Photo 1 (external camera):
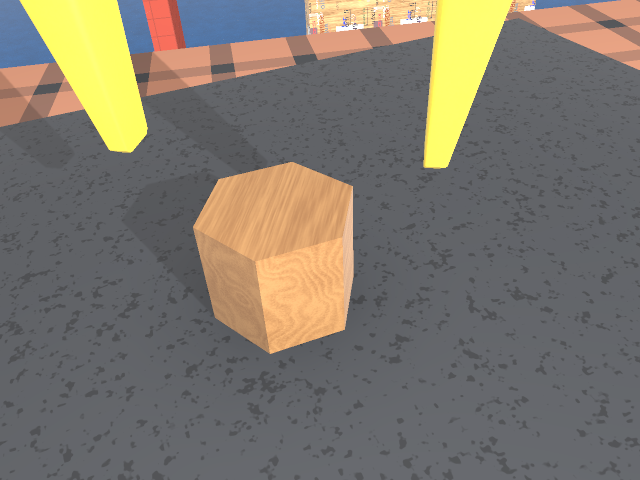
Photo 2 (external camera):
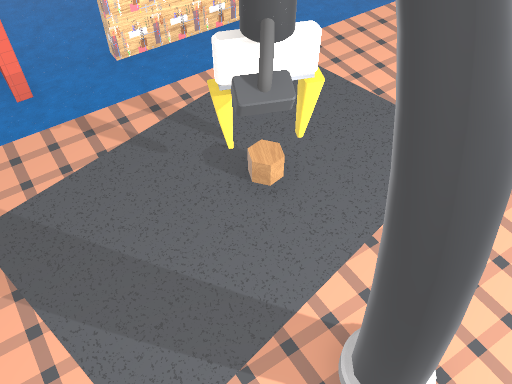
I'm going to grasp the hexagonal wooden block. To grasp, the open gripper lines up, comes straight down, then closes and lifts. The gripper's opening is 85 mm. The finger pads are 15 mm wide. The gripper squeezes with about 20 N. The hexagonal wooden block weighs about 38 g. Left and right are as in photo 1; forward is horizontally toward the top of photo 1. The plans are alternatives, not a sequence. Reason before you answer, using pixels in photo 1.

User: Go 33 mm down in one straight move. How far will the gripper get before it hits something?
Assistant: Path of the gripper's tip: (275, 149) to (285, 235)
Height above the table: 54 mm to 21 mm
Nothing is in the way.
Answer: All the way

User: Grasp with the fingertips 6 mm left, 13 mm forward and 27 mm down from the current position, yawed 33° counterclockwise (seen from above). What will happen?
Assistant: Open fingertips: (141, 234) and (378, 168)
Their height above the table: 27 mm
Way in: clear.
The fingers overlap it by 11 mm from their tips.
They meet a corner or a slope.
That's too steep for friction to hold.
Answer: It slips out of the fingers as they lift.
